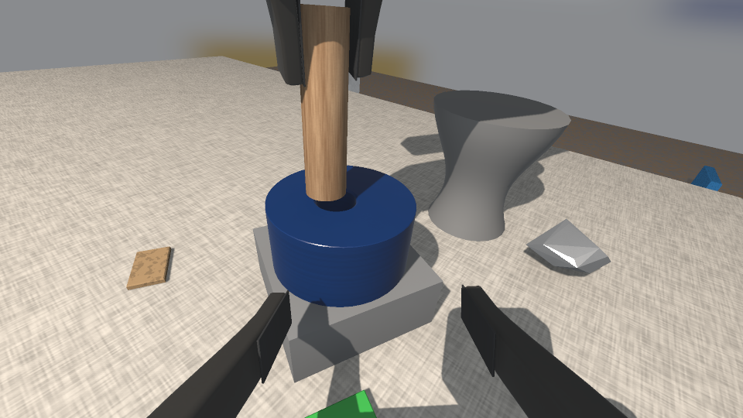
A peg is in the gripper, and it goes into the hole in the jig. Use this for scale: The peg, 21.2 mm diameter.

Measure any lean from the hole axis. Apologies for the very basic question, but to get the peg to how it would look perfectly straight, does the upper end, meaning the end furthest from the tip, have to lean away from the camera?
No

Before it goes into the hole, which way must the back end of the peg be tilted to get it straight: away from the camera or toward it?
The back end must be tilted 2° toward the camera.

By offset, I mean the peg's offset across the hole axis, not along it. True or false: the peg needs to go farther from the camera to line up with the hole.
True

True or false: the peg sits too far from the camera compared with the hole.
False

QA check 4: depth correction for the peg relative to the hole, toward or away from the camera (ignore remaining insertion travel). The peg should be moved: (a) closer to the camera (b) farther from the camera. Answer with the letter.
b

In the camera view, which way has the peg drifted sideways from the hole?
To the left
